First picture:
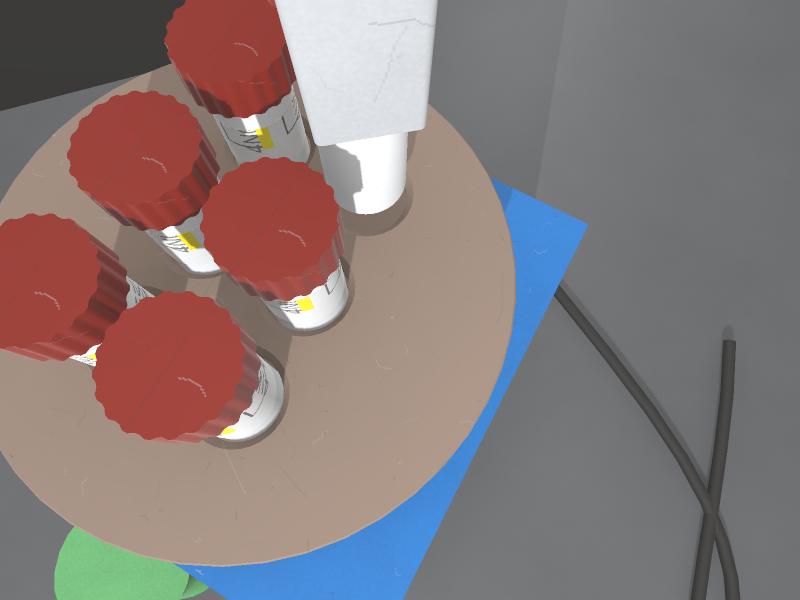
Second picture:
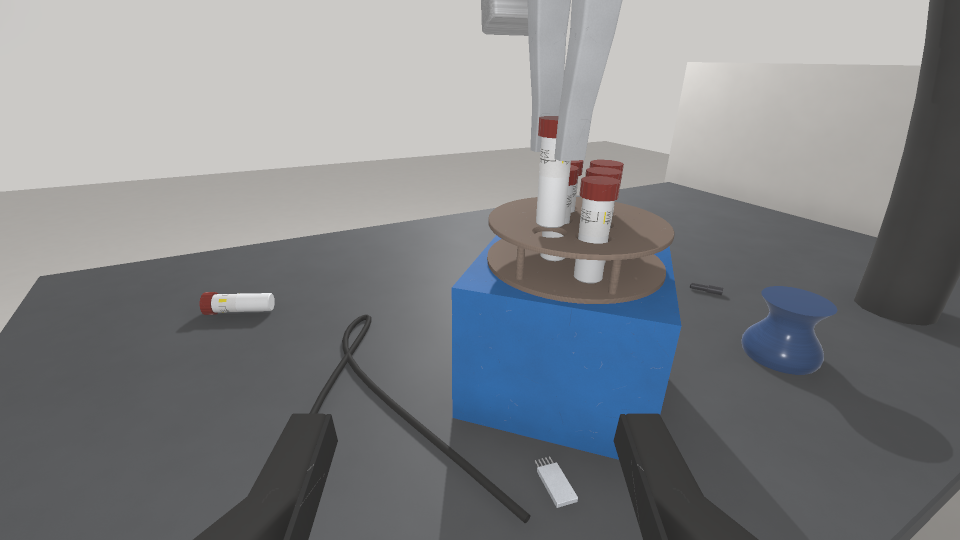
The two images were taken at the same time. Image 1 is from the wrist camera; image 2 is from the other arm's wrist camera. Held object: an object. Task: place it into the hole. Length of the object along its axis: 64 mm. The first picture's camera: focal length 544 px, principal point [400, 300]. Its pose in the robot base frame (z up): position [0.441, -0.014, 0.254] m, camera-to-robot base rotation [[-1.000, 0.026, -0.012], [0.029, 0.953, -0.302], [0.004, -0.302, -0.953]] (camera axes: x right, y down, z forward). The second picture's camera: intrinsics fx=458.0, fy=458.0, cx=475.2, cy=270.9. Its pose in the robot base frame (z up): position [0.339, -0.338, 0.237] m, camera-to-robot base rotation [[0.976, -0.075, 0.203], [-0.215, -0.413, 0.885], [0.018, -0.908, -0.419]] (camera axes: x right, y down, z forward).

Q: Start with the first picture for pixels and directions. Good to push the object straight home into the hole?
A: Yes. It's lined up and straight, so slide it straight in.
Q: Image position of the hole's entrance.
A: [366, 193]
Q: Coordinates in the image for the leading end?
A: [366, 180]
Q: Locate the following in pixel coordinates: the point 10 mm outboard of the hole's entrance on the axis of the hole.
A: [364, 171]
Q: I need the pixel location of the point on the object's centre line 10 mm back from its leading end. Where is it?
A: [364, 156]
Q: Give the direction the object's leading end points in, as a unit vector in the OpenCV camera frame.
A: [-0.01, 0.30, 0.95]
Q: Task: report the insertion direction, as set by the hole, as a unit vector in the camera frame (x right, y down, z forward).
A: [0.00, 0.30, 0.95]
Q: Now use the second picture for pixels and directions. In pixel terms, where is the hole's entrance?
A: [549, 231]
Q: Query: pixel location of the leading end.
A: [550, 223]
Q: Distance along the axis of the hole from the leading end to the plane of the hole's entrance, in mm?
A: 5.4 mm
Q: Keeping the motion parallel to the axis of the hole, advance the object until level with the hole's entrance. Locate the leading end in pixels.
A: [549, 231]
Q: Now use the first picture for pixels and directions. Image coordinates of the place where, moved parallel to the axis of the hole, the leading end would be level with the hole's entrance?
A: [367, 192]
